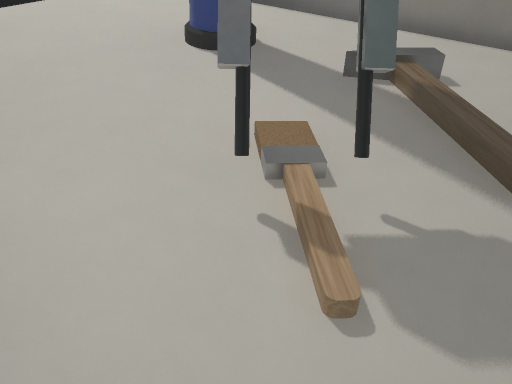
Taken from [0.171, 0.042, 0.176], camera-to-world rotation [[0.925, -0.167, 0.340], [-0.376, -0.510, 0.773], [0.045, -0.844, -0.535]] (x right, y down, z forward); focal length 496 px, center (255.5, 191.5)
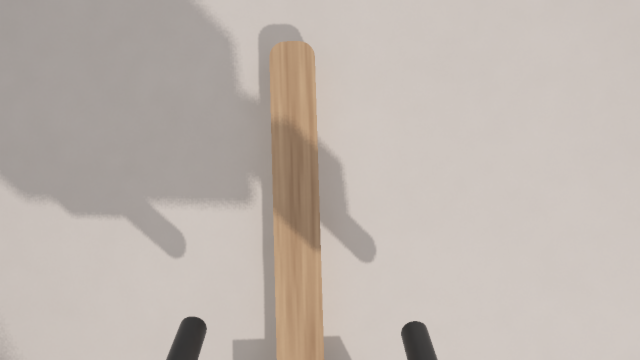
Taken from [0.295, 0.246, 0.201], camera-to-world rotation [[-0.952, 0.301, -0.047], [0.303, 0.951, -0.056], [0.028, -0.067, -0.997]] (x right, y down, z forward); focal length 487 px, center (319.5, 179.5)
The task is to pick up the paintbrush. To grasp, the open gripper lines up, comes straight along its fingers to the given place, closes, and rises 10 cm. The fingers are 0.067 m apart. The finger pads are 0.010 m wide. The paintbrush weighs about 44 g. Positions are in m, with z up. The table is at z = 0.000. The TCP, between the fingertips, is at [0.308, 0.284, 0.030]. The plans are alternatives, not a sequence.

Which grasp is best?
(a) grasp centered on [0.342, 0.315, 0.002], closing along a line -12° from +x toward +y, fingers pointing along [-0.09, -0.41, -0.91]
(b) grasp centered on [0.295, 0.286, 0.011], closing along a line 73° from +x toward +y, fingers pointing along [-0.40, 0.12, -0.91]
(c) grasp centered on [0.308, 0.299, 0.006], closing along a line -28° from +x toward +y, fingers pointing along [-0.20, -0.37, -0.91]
(c)

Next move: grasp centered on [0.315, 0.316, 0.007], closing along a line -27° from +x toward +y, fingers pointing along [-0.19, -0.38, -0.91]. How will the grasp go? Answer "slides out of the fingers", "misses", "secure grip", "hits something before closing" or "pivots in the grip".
secure grip

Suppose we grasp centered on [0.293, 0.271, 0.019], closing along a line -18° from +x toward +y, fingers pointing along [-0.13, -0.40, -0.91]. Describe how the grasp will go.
The fingers miss it, and close on air.

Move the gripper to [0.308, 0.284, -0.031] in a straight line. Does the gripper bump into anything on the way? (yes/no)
yes

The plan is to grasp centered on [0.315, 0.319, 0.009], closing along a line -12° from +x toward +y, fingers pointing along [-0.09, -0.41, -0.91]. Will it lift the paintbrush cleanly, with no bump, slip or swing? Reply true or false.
true

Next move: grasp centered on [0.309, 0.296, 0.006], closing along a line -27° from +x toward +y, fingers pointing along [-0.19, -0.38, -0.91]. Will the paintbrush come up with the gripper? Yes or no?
Yes
